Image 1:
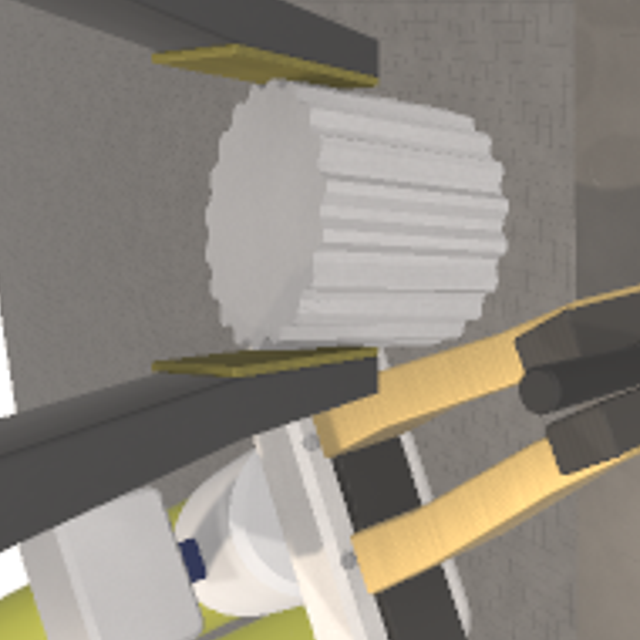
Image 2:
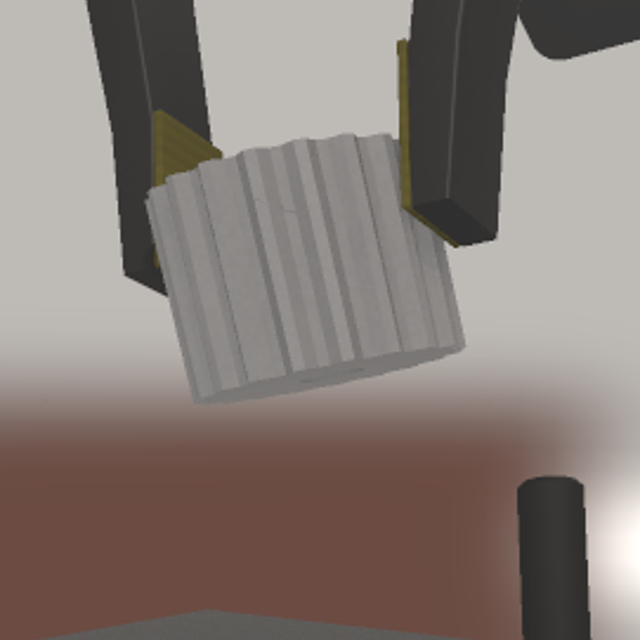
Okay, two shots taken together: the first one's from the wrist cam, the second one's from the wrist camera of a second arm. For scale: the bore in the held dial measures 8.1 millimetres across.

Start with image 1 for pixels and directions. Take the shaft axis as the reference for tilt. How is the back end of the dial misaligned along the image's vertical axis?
Tilted up
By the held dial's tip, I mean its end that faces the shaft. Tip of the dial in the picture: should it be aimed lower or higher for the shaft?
higher
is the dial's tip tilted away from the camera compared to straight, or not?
no
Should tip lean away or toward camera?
away
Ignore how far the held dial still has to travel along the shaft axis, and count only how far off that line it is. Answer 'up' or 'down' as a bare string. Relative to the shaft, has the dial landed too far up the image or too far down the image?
up
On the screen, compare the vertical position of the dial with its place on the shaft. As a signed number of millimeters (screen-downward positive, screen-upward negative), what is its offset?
-25.9 mm
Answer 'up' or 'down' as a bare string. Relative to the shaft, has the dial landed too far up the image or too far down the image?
up
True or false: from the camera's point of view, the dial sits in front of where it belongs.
False
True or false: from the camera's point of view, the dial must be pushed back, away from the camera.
False
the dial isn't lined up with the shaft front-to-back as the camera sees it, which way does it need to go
forward, toward the camera
